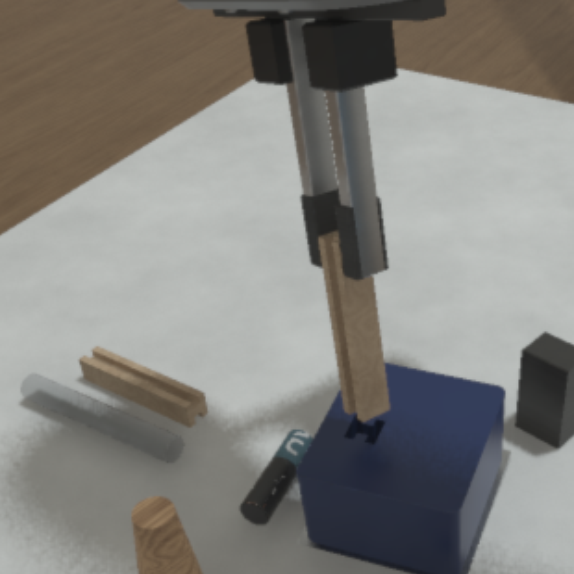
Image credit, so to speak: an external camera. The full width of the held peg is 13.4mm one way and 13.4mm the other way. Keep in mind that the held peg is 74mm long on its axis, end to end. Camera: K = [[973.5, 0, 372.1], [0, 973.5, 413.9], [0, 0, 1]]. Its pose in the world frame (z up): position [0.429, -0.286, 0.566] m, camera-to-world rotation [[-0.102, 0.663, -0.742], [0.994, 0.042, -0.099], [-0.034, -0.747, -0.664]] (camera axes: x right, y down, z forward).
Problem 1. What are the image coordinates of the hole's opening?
(364, 429)
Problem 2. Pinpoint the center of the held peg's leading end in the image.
(367, 410)
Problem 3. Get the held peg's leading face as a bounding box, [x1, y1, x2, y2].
[344, 400, 389, 420]
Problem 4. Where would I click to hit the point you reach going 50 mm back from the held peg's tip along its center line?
(351, 295)
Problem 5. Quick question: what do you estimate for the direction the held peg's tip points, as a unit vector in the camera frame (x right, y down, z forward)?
[0.12, 0.88, 0.47]
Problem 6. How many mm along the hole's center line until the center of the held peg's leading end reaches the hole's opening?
14.8 mm
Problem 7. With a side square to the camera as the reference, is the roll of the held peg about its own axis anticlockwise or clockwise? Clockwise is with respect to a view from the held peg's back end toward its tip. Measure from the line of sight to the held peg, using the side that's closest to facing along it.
Anticlockwise
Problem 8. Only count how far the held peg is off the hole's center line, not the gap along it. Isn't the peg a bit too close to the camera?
Yes
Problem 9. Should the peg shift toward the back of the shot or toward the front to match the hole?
Toward the back
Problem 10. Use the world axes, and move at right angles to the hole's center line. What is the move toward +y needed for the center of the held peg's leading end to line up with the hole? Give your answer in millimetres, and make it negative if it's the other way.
-2.3
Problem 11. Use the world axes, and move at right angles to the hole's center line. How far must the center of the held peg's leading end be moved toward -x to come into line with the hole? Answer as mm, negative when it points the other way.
3.6
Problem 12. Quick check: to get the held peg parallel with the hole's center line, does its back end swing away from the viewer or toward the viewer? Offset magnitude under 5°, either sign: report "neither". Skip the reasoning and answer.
Toward
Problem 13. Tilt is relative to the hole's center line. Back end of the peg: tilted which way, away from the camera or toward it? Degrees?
Away from the camera, 18°
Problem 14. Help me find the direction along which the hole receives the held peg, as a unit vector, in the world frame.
[-0.07, 0.02, -1.00]
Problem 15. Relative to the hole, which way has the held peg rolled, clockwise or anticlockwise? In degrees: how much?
Clockwise, 31°
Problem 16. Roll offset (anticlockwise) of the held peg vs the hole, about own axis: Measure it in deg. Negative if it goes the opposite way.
-31
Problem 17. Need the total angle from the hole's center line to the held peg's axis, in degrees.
18°
